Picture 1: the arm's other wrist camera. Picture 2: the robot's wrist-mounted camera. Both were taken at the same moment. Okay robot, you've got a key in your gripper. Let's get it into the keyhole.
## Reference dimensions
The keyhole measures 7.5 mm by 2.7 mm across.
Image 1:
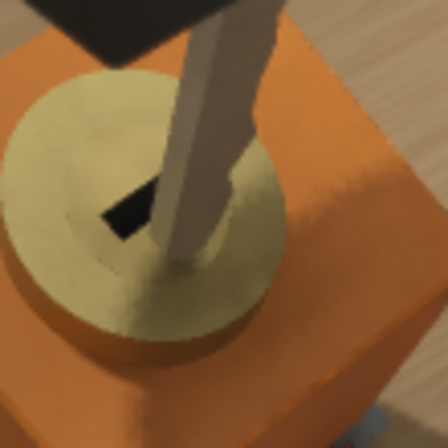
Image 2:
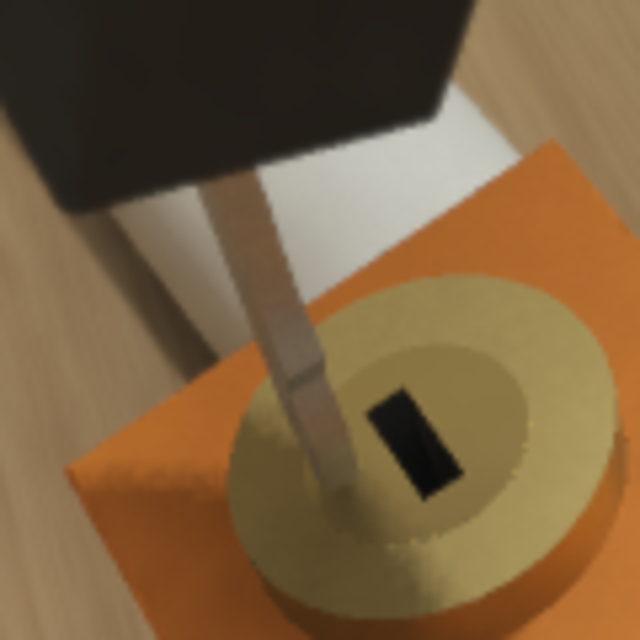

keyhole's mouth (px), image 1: (147, 203)
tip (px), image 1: (185, 243)
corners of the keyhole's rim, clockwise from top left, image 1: (98, 215), (172, 164), (194, 191), (122, 242)
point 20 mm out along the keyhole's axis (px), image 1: (191, 36)
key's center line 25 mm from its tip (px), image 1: (245, 18)
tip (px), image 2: (335, 472)
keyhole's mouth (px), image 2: (413, 443)
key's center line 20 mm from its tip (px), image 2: (243, 221)
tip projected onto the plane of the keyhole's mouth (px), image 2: (341, 485)
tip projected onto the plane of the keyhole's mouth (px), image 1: (183, 252)
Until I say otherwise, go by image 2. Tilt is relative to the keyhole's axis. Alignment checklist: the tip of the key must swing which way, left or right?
right
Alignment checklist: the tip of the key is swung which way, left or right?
left
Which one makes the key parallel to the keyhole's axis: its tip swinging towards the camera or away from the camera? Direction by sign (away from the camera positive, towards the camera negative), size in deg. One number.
0.2
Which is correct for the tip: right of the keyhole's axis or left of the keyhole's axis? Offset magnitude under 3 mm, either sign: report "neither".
left
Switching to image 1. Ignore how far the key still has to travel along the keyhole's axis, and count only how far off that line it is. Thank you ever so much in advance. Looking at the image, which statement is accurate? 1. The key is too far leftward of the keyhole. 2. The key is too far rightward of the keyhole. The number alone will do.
2
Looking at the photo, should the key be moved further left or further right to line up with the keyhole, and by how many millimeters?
Further left, 3.6 mm
